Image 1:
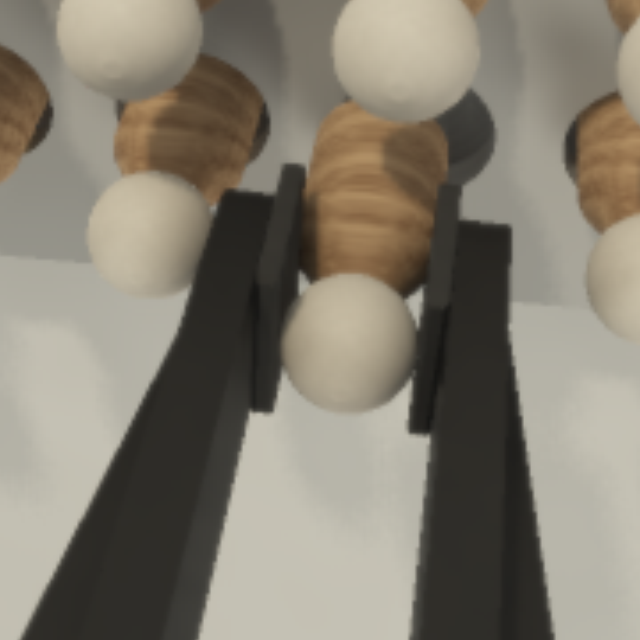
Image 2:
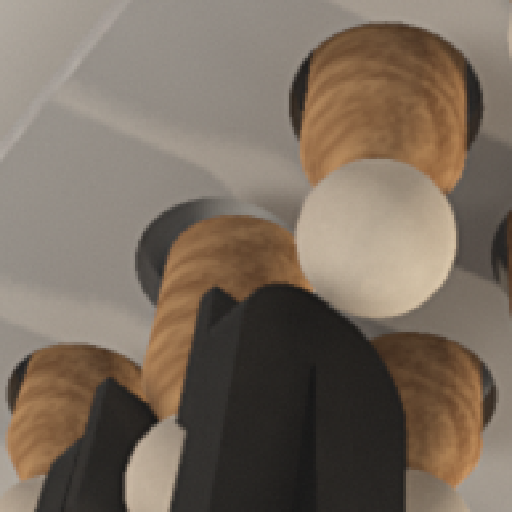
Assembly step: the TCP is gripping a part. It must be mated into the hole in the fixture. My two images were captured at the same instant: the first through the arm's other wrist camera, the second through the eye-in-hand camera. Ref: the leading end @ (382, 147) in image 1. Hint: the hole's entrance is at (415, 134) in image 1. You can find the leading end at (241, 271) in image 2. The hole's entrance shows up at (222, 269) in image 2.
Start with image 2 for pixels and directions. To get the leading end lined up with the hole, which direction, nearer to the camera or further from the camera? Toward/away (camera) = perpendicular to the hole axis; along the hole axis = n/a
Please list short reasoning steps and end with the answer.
Image 2: leading end at (241, 271), hole at (222, 269)
Image 1: leading end at (382, 147), hole at (415, 134)
Let g be the gap along the axis, d the offset away from image 2's camera, and s the offset to the right in image 2
s ≈ 1.6 mm
In image 2 it looks -0.2 mm out along the axis: 0.62 g + 0.79 d - 0.01 s = -0.2
In image 1 it looks 1.6 mm out along the axis: 0.61 g - 0.43 d - 0.66 s = 1.6
Solving: g = 2.7 mm, d = -2.3 mm
Final answer: Further
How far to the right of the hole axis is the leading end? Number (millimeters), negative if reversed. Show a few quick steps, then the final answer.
Leading end at (241, 271), hole at (222, 269)
Gap along the axis ≈ 2.7 mm
Pushed straight in, it lands at (244, 251)
Its miss has a component of 19.0 px to the right
Scale that way ≈ 11.61 px/mm
Offset = 19.0 / 11.61 = 1.6 mm
Final answer: +1.6
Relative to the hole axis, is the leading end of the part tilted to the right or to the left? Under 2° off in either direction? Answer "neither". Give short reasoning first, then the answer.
Leading end at (241, 271)
10 mm back along its center line: (227, 347)
If it were straight, that would be at (227, 347)
The difference has a component of 0.0 px to the right
At about 12.57 px/mm, that's 0.0 / 12.57 = 0.0 mm
Its tail end leans asin(0.0 / 10) = 0° that way
Final answer: neither
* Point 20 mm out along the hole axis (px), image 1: (394, 278)
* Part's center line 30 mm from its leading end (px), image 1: (342, 384)
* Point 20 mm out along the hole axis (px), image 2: (191, 427)
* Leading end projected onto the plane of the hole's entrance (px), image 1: (385, 129)
